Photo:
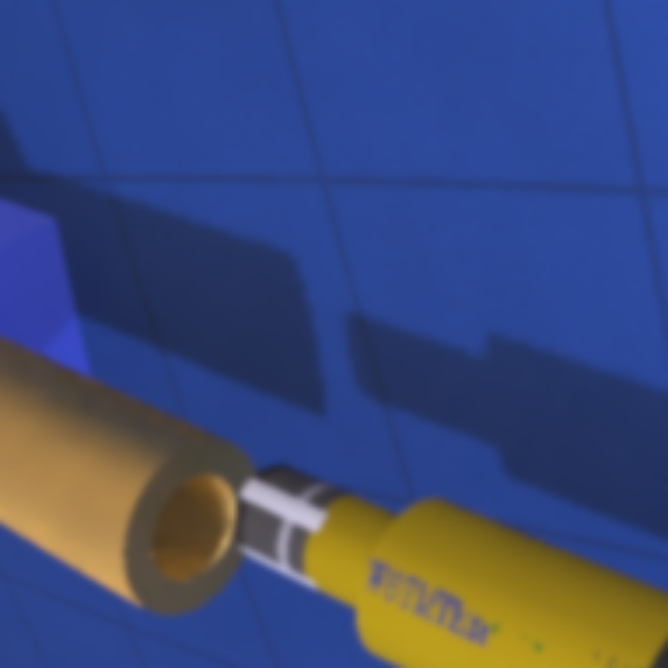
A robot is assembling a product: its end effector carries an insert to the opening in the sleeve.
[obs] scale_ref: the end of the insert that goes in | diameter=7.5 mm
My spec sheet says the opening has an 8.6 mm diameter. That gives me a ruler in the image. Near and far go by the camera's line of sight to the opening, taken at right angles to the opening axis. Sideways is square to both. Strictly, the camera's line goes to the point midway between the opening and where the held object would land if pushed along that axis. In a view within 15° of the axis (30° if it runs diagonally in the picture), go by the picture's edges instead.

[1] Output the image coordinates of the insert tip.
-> (266, 508)
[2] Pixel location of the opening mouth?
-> (194, 528)
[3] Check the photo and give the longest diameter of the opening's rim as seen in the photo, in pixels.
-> 109 px
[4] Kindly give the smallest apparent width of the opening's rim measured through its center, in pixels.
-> 70 px
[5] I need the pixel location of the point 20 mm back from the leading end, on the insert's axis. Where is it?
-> (470, 604)
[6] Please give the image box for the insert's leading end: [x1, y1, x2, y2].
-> [231, 462, 299, 554]
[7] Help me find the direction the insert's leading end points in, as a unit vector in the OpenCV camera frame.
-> [-0.85, -0.31, 0.43]
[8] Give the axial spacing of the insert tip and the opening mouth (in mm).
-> 5 mm
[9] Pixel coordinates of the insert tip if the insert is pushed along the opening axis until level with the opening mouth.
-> (223, 487)
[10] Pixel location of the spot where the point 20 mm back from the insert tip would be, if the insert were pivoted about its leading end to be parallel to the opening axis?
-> (470, 604)
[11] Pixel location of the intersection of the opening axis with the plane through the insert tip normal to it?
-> (236, 550)
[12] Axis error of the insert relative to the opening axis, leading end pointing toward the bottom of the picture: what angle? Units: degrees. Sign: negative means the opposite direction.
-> 0
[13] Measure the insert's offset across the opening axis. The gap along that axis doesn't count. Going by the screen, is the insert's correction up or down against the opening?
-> The correction is down on the screen.
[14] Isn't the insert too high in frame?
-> Yes
